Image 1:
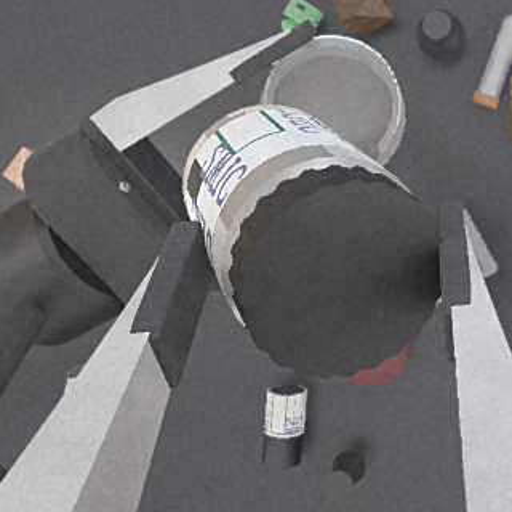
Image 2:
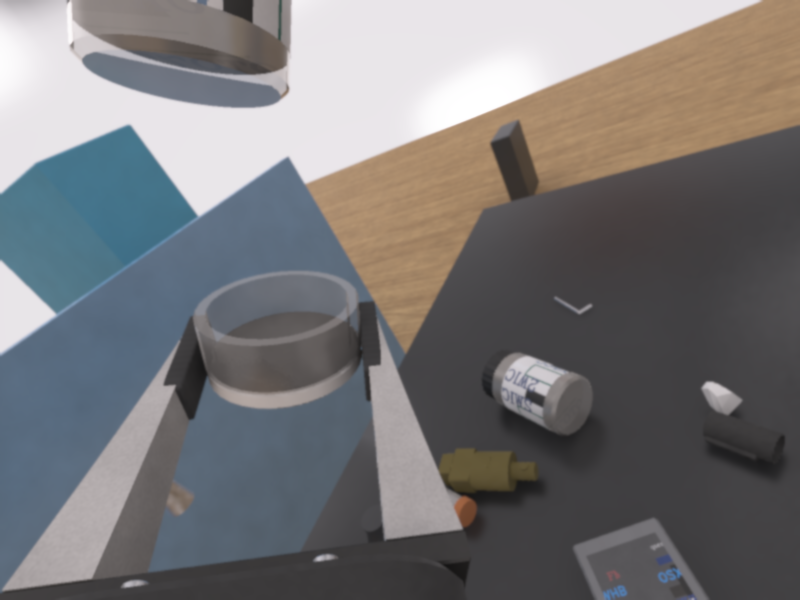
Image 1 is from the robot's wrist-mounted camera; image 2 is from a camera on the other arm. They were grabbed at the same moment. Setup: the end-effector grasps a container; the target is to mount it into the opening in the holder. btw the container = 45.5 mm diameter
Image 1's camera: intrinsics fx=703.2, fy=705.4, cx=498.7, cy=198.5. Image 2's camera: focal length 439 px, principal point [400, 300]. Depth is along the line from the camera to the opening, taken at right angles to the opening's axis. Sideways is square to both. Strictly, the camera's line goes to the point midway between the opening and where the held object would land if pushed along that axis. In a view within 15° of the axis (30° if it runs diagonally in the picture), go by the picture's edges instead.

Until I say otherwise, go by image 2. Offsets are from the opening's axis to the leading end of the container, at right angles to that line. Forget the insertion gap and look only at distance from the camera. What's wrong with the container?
Too close to the camera.

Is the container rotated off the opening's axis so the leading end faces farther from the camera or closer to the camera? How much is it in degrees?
15 deg closer

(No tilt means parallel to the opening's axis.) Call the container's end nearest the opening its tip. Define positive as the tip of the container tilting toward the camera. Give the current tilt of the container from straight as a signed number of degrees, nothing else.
15

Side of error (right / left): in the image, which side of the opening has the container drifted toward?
Left

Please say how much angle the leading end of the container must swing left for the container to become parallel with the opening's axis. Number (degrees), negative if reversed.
-10

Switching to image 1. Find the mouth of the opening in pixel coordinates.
[334, 117]

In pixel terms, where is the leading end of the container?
[267, 181]

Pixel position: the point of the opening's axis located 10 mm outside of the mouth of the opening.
[333, 124]

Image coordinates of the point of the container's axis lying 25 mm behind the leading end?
[289, 208]

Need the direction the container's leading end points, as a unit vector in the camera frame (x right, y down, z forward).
[-0.50, -0.30, 0.82]

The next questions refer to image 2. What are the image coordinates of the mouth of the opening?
[278, 302]

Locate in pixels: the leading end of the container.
[190, 84]

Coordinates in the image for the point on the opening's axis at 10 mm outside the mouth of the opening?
[274, 275]

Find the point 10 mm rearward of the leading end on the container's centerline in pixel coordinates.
[189, 38]

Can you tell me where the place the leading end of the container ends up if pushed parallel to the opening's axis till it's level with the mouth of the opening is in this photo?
[240, 328]

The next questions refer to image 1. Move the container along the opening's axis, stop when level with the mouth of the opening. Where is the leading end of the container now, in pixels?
[283, 119]
